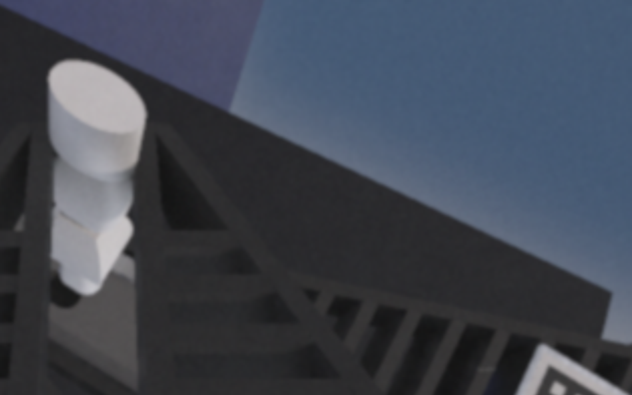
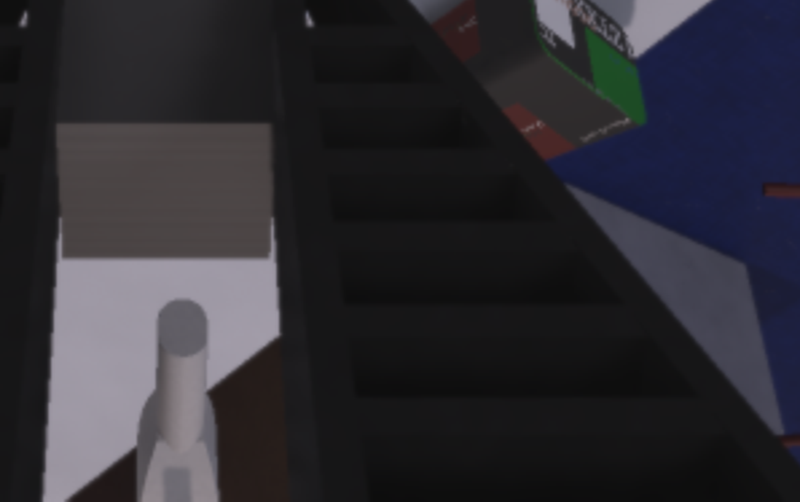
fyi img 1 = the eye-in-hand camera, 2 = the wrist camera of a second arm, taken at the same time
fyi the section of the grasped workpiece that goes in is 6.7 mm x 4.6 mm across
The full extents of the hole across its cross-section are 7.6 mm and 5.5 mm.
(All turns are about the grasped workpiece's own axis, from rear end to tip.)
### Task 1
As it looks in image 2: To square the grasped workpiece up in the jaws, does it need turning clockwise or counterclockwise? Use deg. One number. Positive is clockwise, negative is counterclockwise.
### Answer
32

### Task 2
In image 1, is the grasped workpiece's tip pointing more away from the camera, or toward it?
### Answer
away

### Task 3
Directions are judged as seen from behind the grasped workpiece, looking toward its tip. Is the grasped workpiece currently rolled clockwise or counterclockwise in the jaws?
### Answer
clockwise
